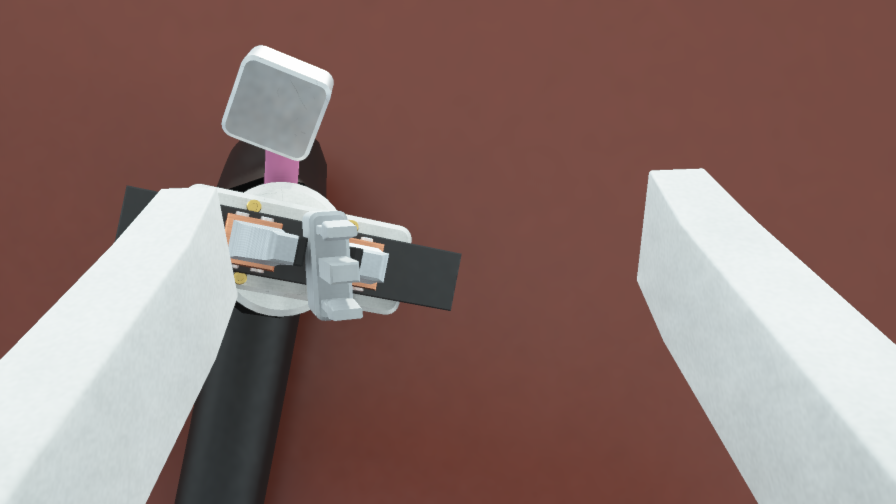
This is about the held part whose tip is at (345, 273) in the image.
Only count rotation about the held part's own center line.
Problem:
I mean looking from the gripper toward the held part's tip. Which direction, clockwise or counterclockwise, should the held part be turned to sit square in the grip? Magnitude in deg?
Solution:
Counterclockwise, 16 degrees
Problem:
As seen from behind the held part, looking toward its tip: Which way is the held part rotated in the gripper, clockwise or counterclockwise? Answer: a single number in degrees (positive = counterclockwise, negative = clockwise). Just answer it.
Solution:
-16
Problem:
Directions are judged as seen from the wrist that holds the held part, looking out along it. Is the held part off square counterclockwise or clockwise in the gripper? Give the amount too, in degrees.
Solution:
Clockwise, 16 degrees
